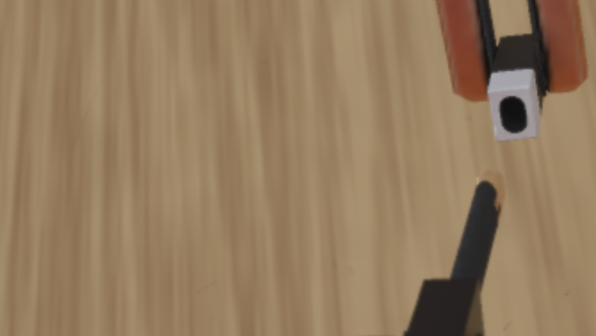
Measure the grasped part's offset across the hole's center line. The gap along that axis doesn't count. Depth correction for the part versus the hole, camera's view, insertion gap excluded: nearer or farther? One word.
nearer
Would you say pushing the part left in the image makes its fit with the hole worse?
Yes
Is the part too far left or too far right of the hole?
left
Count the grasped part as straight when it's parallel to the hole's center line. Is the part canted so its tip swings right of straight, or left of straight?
Right
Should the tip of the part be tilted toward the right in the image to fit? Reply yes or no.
no
